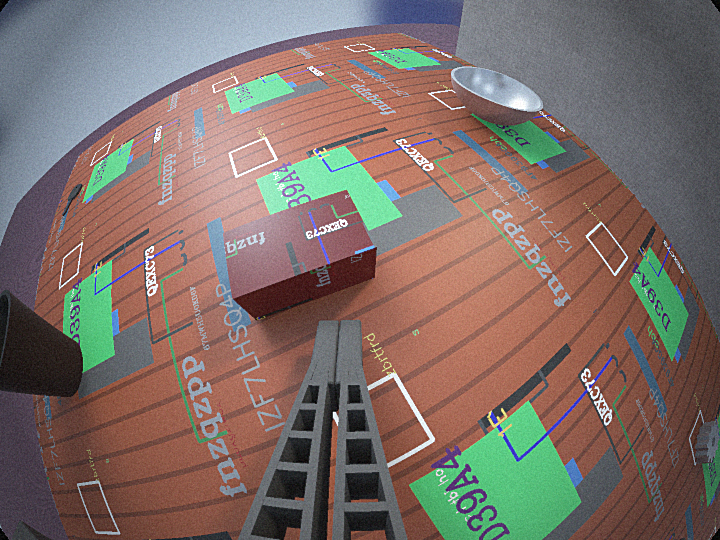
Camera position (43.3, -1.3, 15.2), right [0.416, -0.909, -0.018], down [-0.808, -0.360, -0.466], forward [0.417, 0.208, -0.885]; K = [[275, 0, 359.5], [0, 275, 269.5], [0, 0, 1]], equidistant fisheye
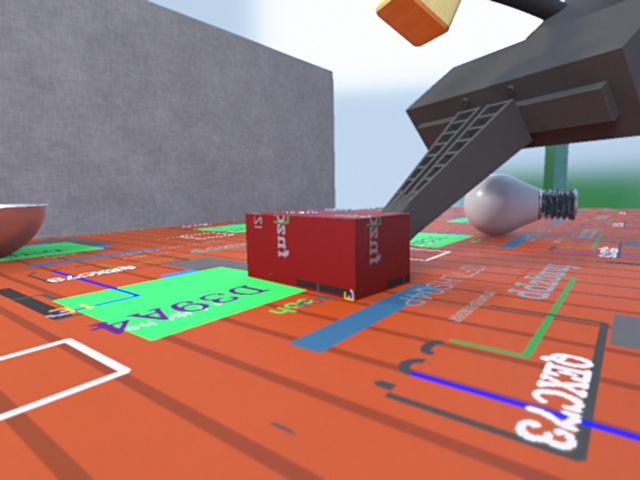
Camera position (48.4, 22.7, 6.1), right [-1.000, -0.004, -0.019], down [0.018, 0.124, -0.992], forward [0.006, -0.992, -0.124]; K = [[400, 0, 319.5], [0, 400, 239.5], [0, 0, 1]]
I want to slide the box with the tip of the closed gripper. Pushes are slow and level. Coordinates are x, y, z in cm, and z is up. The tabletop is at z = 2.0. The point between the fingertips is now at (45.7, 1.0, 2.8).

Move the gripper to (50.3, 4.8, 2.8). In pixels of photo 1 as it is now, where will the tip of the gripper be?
(316, 232)

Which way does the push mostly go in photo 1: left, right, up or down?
up

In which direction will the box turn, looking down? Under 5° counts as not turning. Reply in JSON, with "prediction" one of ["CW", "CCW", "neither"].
{"prediction": "CCW"}

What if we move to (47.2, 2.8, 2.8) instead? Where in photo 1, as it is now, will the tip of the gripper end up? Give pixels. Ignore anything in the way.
(321, 292)

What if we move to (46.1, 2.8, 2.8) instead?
(311, 313)
